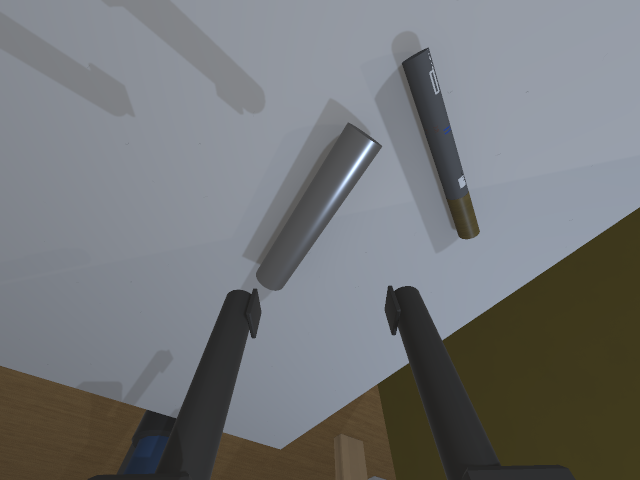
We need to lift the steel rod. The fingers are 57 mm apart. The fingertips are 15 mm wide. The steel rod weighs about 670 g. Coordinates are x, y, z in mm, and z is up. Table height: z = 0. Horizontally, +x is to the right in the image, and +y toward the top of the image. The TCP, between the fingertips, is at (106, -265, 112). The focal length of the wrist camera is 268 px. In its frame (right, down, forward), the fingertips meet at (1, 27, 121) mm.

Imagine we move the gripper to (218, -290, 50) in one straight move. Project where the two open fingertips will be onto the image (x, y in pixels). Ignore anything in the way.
(440, 261) and (521, 259)

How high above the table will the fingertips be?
50 mm

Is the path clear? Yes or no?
Yes

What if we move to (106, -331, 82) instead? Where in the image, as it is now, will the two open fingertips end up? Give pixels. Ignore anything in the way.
(279, 340) and (363, 338)

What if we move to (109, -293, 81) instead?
(278, 297) and (372, 295)

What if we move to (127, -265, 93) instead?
(307, 272) and (418, 270)

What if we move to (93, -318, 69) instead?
(260, 311) and (343, 309)

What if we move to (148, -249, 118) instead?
(356, 279) and (498, 276)

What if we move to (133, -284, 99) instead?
(318, 309) and (426, 307)

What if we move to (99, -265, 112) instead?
(242, 300) and (368, 297)

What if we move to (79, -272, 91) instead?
(216, 281) and (324, 279)
